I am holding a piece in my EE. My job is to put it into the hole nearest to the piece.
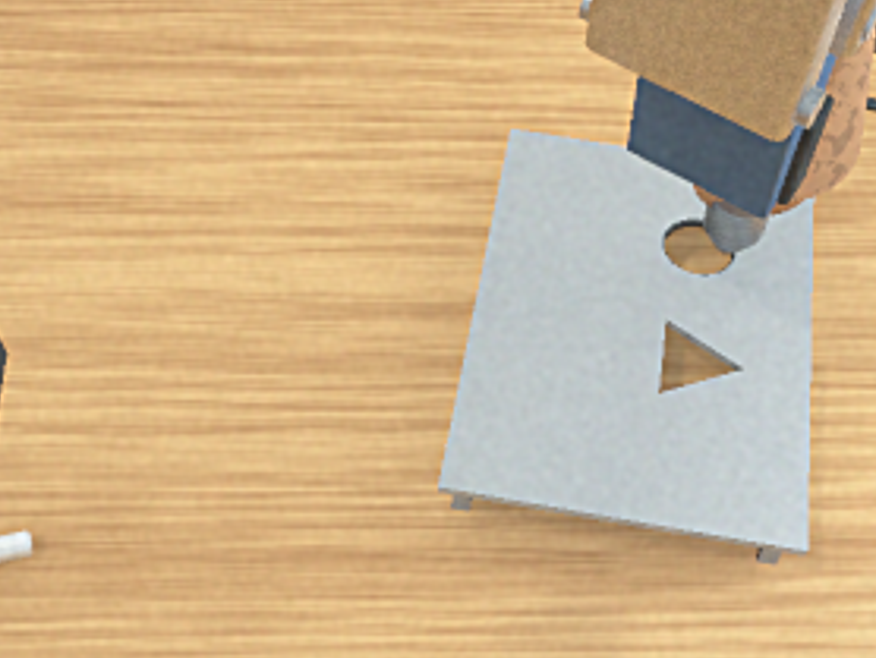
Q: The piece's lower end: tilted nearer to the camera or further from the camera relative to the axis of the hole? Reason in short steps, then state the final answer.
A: If it were straight, the piece would be seen about 43° from end-on
It's seen about 36° from end-on
Its upper end leans 43 - 36 = 7° nearer to the camera, so its lower end points further from the camera
=> further
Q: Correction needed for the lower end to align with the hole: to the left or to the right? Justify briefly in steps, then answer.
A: Lower end at (727, 242), hole at (699, 246)
Gap along the axis ≈ 2.3 mm
Pushed straight in, it lands at (724, 251)
Its miss has a component of 26.0 px to the right
Scale that way ≈ 5.92 px/mm
Offset = 26.0 / 5.92 = 4.4 mm
=> left
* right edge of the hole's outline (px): (732, 256)
